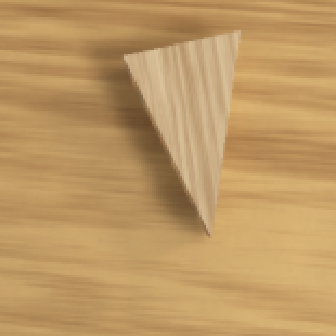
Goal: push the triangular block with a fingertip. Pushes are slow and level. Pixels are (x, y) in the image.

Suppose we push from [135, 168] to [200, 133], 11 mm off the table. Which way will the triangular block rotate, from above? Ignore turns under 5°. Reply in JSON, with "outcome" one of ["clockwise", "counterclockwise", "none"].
{"outcome": "counterclockwise"}

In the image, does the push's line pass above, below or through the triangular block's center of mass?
Below it

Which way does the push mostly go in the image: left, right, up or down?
right
